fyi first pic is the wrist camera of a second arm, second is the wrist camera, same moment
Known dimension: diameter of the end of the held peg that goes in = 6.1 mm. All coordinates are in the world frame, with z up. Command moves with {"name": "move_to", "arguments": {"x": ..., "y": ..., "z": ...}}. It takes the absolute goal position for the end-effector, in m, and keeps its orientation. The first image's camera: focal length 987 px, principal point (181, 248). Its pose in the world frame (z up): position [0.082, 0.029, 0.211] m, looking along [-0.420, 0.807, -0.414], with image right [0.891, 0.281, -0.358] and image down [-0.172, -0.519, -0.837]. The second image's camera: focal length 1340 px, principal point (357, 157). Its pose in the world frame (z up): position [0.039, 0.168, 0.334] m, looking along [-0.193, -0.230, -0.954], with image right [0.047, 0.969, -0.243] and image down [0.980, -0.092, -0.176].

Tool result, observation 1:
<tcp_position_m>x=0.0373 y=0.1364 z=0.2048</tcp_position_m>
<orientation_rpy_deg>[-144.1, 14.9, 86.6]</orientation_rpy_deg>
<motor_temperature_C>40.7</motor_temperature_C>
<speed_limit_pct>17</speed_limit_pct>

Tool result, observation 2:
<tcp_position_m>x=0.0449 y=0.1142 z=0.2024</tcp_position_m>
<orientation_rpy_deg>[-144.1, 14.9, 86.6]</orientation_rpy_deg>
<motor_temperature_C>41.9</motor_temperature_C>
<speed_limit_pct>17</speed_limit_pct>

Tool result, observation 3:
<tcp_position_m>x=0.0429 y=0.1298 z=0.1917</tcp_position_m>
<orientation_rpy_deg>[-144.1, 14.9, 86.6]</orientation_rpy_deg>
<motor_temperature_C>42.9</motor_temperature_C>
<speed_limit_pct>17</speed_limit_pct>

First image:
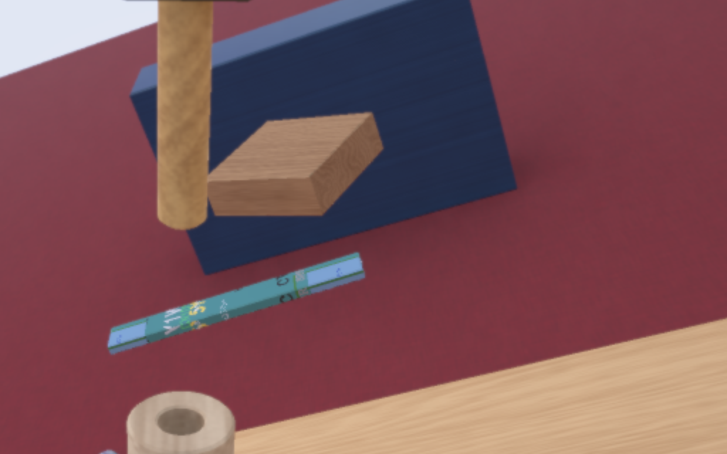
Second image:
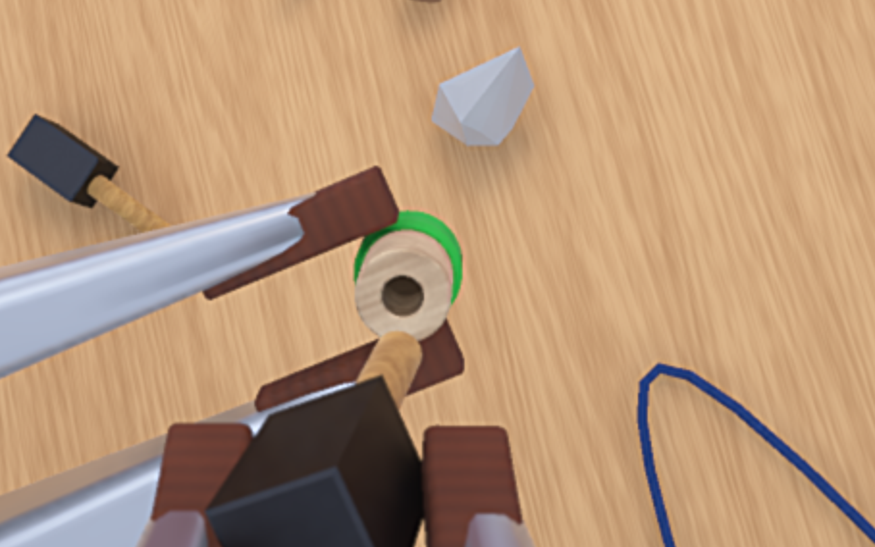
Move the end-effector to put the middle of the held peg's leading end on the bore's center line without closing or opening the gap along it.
{"name": "move_to", "arguments": {"x": 0.0432, "y": 0.1286, "z": 0.1918}}
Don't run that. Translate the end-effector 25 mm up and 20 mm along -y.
{"name": "move_to", "arguments": {"x": 0.0429, "y": 0.1098, "z": 0.2167}}
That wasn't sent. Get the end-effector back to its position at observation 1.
{"name": "move_to", "arguments": {"x": 0.0373, "y": 0.1364, "z": 0.2048}}
